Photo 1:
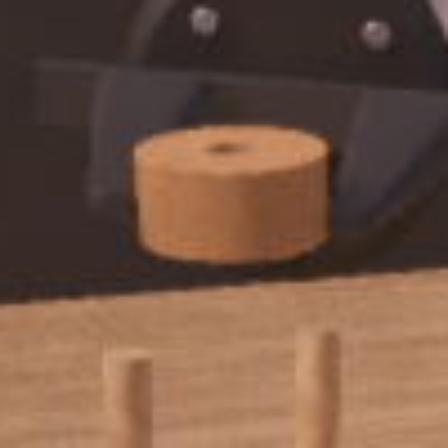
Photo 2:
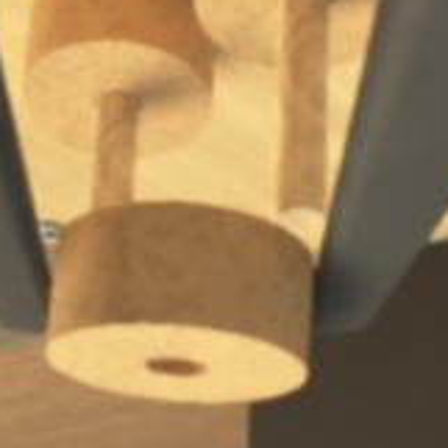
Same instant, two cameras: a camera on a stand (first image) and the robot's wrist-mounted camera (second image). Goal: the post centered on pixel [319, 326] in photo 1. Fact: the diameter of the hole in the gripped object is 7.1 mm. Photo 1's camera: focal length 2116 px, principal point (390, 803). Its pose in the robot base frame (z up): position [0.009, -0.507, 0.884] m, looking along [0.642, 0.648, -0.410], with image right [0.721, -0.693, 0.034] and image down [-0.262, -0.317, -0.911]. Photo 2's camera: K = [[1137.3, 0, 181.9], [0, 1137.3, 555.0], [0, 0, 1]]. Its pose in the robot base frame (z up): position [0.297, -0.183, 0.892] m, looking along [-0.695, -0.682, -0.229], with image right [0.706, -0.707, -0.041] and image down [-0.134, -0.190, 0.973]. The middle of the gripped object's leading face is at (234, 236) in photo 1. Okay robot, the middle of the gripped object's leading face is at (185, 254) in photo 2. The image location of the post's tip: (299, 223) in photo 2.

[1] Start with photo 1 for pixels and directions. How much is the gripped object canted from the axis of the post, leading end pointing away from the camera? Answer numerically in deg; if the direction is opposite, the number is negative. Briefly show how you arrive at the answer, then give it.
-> If it were straight, the gripped object would be seen about 81° from end-on
It's seen about 74° from end-on
Its rear end leans 81 - 74 = 7° nearer to the camera, so its leading end points further from the camera
Answer: 7

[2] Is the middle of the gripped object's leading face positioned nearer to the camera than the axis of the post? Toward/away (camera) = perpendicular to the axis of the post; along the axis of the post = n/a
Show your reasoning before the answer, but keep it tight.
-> Photo 1: leading end at (234, 236), post at (319, 326)
Photo 2: leading end at (185, 254), post at (299, 223)
Let g be the gap along the axis, d the offset away from photo 1's camera, and s the offset to the right in photo 1
s ≈ -12.6 mm
In photo 1 it looks 12.7 mm out along the axis: 0.98 g + 0.2 d = 12.7
In photo 2 it looks 3.2 mm out along the axis: 0.87 g - 0.49 d + 0.01 s = 3.2
Solving: g = 10.5 mm, d = 11.9 mm
Answer: no

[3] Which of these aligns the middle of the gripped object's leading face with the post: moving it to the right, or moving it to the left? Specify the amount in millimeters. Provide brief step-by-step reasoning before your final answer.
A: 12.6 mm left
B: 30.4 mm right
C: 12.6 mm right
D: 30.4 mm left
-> Leading end at (234, 236), post at (319, 326)
Gap along the axis ≈ 10.6 mm
Pushed straight on, it lands at (234, 308)
Its miss has a component of 85.2 px to the left
Scale that way ≈ 6.77 px/mm
Offset = 85.2 / 6.77 = 12.6 mm
Answer: C
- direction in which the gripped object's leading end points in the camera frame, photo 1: [0.01, 0.86, 0.51]
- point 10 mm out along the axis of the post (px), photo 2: (298, 299)
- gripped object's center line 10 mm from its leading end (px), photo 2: (178, 343)
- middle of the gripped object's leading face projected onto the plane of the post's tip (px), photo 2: (189, 167)

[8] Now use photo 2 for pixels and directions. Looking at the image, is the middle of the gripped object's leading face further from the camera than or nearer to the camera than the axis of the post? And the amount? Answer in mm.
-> 11.6 mm nearer

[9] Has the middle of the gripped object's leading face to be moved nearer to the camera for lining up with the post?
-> no
